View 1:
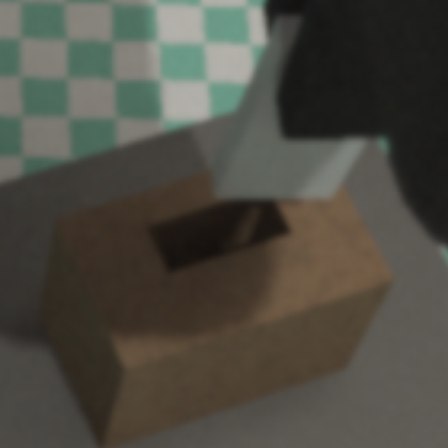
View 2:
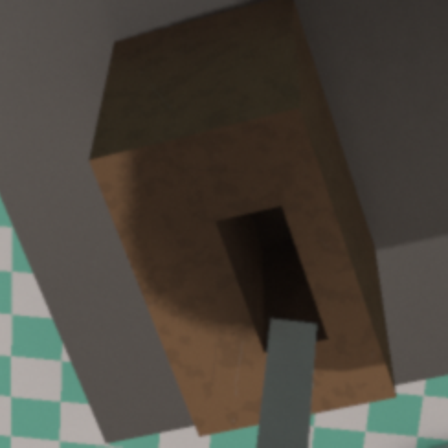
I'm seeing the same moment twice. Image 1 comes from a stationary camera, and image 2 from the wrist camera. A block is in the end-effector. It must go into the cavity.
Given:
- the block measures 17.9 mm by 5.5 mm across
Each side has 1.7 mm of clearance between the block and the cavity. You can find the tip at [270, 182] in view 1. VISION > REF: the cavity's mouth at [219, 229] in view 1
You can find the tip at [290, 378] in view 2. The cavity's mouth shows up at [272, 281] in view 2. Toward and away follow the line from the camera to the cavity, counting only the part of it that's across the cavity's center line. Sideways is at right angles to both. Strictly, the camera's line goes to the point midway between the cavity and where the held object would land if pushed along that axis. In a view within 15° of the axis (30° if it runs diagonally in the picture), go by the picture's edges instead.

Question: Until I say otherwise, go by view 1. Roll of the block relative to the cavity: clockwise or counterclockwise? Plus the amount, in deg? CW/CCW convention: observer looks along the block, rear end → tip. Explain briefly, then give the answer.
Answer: Across its tip, its midline runs from [212, 182] to [329, 182]
Matched to the cavity, that would run from [217, 199] to [323, 165]
So it's rolled about 19° clockwise
=> Clockwise, 19°
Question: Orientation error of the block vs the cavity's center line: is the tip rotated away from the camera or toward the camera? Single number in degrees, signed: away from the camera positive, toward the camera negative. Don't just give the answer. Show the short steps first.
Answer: Tip at [270, 182]
10 mm back along its center line: [286, 152]
If it were straight, that would be at [283, 147]
The difference has a component of 4.0 px toward the camera
At about 5.68 px/mm, that's 4.0 / 5.68 = 0.7 mm
Its rear end leans asin(0.7 / 10) = 4° that way, so its tip points away from the camera
=> +4
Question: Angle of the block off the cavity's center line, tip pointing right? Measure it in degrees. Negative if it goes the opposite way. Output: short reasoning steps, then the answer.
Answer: Tip at [270, 182]
10 mm back along its center line: [286, 152]
If it were straight, that would be at [283, 147]
The difference has a component of 4.1 px right
At about 6.93 px/mm, that's 4.1 / 6.93 = 0.6 mm
Its rear end leans asin(0.6 / 10) = 3° that way, so its tip points left
=> -3
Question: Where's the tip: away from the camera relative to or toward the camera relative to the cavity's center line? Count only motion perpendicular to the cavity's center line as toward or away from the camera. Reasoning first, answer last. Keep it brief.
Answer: View 1: tip at [270, 182], cavity at [219, 229]
View 2: tip at [290, 378], cavity at [272, 281]
Let g be the gap along the axis, d the offset away from view 1's camera, and s the offset to the right in view 1
s ≈ 4.9 mm
In view 1 it looks 9.3 mm out along the axis: 0.51 g + 0.86 d - 0.01 s = 9.3
In view 2 it looks 1.9 mm across the axis (right is positive): 0.9 d - 0.44 s = 1.9
Solving: g = 10.7 mm, d = 4.5 mm
=> Away
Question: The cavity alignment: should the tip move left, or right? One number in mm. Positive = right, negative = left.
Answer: -4.9
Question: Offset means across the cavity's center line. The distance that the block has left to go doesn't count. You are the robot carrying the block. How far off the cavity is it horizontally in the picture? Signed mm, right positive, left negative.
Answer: +4.9 mm
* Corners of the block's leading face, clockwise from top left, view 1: [210, 165], [327, 166], [331, 198], [213, 198]
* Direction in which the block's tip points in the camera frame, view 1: [-0.04, 0.41, 0.91]
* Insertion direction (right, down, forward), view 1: [-0.02, 0.49, 0.87]
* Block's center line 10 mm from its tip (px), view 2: [285, 439]
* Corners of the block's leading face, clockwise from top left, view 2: [271, 317], [316, 322], [309, 437], [265, 431]
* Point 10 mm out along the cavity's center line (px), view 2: [273, 332]
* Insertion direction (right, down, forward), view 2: [0.10, -0.35, 0.93]
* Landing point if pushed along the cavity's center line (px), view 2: [288, 322]
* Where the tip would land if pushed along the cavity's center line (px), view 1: [257, 216]
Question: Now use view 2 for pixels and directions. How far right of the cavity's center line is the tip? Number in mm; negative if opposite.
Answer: +1.9
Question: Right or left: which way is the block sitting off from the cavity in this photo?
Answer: right
